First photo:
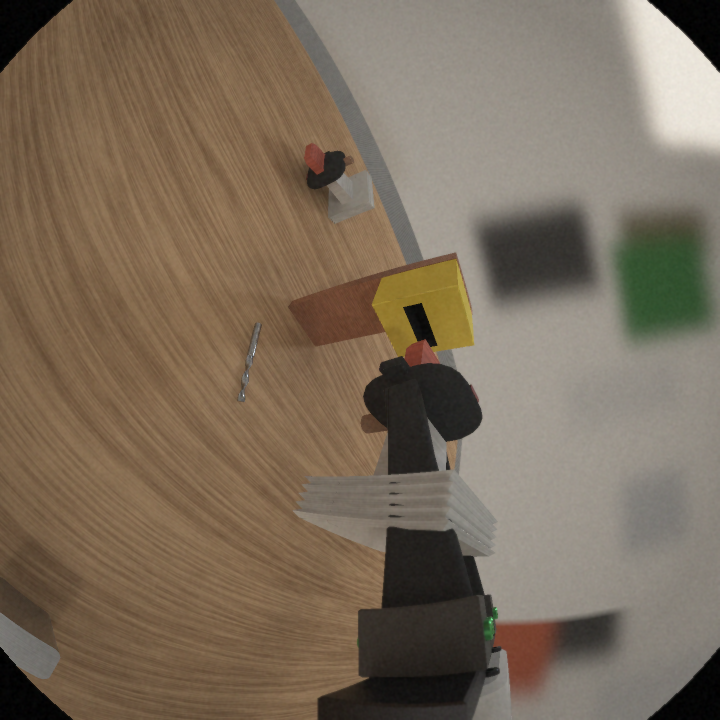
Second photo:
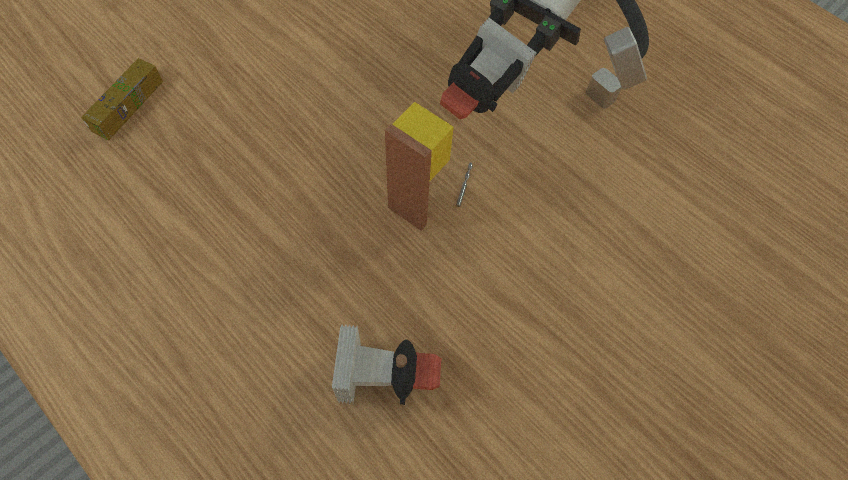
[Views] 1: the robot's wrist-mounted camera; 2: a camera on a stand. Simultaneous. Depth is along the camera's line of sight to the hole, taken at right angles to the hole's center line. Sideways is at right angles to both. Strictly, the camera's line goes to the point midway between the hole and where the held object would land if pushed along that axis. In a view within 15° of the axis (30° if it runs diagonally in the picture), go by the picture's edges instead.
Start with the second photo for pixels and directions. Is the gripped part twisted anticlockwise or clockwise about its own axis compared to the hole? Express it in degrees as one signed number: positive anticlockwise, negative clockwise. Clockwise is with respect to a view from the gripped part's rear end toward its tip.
9
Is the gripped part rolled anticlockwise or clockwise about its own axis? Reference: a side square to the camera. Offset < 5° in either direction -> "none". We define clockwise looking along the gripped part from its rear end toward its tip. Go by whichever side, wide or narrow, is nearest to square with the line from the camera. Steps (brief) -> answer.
Across its tip, its midline runs from x=440, y=102 to x=460, y=117
Square to the camera, that would run from x=441, y=100 to x=459, y=118
So it's rolled about 14° clockwise
Answer: Clockwise
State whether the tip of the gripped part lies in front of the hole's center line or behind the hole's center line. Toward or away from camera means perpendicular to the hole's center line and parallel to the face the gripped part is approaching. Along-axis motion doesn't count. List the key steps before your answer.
The second photo: tip at x=450, y=109, hole at x=432, y=132
The first photo: tip at x=429, y=357, hole at x=421, y=327
Let g be the gap along the axis, d the offset away from the second photo's camera, and s the offset to the right in the second photo
s ≈ -2.9 mm
In the second photo it looks 26.9 mm out along the axis: 0.87 g - 0.49 d = 26.9
In the first photo it looks 15.0 mm out along the axis: 0.63 g + 0.57 d - 0.53 s = 15.0
Solving: g = 27.3 mm, d = -6.5 mm
Answer: In front
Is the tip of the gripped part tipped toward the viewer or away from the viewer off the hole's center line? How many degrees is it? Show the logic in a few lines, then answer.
Tip at x=450, y=109
50 mm back along its center line: x=481, y=77
If it were straight, that would be at x=481, y=77
The difference has a component of 0.2 px toward the viewer
At about 0.63 px/mm, that's 0.2 / 0.63 = 0.3 mm
Its rear end leans asin(0.3 / 50) = 0° that way
Answer: 0°
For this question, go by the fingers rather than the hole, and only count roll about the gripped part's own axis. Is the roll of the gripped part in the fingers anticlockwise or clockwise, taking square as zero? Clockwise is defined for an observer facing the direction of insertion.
Anticlockwise
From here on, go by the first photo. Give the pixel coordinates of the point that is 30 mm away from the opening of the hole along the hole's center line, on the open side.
x=416, y=363
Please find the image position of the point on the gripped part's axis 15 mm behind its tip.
x=427, y=379
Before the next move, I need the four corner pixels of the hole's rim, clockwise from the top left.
x=402, y=307, x=421, y=302, x=437, y=345, x=420, y=348
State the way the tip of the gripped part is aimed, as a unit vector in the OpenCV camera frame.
[0.23, -0.70, 0.67]
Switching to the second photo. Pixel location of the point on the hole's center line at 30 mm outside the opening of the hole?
x=451, y=112
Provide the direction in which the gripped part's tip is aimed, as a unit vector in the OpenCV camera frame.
[-0.61, 0.70, -0.36]
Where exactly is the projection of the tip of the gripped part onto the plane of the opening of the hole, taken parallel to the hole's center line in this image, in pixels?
x=432, y=128
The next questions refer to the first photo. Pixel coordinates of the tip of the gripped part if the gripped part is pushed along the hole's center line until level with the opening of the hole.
x=432, y=325
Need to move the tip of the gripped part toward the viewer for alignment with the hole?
No
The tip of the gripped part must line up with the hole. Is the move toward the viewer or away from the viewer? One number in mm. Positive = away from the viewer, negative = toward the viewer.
2.5
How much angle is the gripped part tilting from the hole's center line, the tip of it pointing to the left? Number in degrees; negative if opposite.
1
